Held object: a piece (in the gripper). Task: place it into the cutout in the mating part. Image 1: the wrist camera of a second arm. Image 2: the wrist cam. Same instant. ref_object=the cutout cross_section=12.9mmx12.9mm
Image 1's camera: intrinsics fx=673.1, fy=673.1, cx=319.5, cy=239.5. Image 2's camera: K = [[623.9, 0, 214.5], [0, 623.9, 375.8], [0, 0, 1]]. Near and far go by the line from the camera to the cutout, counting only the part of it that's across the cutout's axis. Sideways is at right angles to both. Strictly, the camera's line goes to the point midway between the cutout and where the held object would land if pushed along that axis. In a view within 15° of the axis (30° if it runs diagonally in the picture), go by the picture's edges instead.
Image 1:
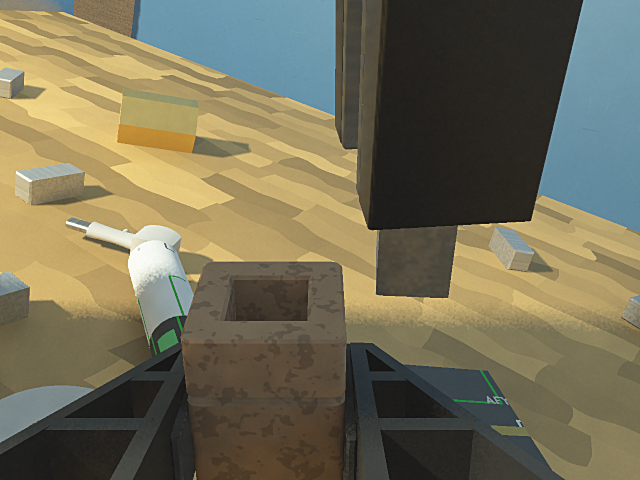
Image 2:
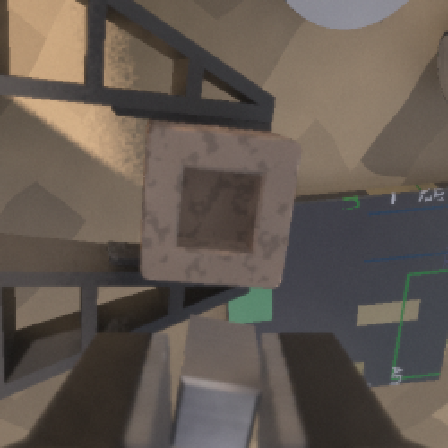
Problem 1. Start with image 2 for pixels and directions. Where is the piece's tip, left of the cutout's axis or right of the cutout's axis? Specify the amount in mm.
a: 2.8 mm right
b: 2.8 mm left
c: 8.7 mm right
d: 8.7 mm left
d
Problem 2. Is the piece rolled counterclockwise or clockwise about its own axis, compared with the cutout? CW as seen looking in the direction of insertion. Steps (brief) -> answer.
Across its tip, its midline runs from [189, 343] to [244, 353]
Matched to the cutout, that would run from [189, 345] to [244, 351]
So it's rolled about 4° clockwise
Final answer: Clockwise
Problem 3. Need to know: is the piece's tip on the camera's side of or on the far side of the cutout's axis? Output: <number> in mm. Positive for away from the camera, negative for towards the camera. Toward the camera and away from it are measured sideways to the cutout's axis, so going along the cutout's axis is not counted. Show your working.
Image 2: tip at [216, 348], cutout at [219, 212]
Image 1: tip at [410, 278], cutout at [268, 296]
Let g be the gap along the axis, d the offset away from image 2's camera, and s the offset to the right in image 2
s ≈ -8.7 mm
In image 2 it looks 19.7 mm out along the axis: 0.21 g + 0.96 d + 0.19 s = 19.7
In image 1 it looks 2.0 mm out along the axis: 0.85 g + 0.19 d + 0.49 s = 2.0
Solving: g = 2.5 mm, d = 21.7 mm
Final answer: 21.7
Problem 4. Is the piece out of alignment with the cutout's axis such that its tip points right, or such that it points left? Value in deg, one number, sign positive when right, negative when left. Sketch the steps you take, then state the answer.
Tip at [216, 348]
20 mm back along its center line: [215, 397]
If it were straight, that would be at [231, 399]
The difference has a component of 14.5 px left
At about 6.69 px/mm, that's 14.5 / 6.69 = 2.2 mm
Its tail end leans asin(2.2 / 20) = 6° that way, so its tip points right
Final answer: 6
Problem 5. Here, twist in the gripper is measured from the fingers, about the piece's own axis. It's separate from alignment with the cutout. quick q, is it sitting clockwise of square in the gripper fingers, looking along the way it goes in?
yes
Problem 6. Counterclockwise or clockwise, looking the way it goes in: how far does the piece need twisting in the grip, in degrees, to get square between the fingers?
counterclockwise, 10 degrees
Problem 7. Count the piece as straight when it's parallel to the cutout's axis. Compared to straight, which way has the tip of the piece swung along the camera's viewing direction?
Away from the camera
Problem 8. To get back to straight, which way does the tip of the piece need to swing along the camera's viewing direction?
Toward the camera
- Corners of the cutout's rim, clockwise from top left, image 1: [233, 277], [308, 277], [307, 318], [223, 318]
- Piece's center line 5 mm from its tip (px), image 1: [412, 253]
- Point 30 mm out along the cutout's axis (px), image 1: [261, 118]
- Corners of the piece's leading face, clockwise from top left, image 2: [194, 317], [249, 327], [238, 377], [185, 368]
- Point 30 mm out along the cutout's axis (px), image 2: [246, 257]
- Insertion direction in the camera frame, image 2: [-0.11, -0.42, 0.90]
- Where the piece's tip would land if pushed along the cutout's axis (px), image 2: [215, 343]
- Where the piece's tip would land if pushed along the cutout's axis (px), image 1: [409, 290]
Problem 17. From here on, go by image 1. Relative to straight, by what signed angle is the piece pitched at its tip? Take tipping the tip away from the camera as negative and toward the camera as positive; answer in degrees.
-7°
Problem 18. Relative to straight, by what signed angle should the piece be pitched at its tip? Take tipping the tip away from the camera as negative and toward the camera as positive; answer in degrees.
+7°
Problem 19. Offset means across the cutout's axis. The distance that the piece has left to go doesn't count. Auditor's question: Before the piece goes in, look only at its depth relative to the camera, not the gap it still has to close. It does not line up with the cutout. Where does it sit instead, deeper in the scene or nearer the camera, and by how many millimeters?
Deeper in the scene, 2.7 mm
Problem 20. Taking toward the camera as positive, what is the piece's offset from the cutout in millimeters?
-2.7 mm
